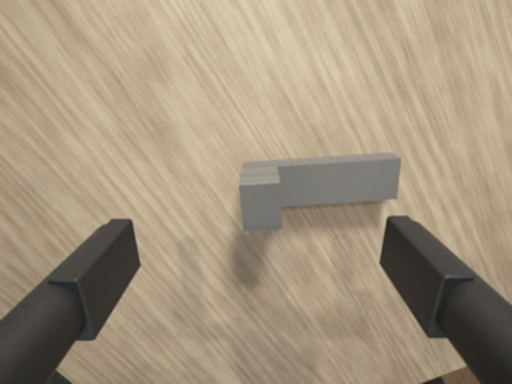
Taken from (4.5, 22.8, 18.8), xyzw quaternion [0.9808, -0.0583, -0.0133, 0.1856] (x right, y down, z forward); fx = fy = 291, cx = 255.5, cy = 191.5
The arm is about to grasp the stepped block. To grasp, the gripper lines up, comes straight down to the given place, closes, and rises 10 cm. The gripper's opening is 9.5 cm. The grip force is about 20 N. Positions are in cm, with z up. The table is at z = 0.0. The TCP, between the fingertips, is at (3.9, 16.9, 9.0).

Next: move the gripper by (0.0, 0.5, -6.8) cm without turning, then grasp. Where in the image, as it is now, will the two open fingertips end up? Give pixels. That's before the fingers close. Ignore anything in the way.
(179, 176) and (337, 174)

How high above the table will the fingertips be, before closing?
2.2 cm

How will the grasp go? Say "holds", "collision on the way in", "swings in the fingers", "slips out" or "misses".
holds
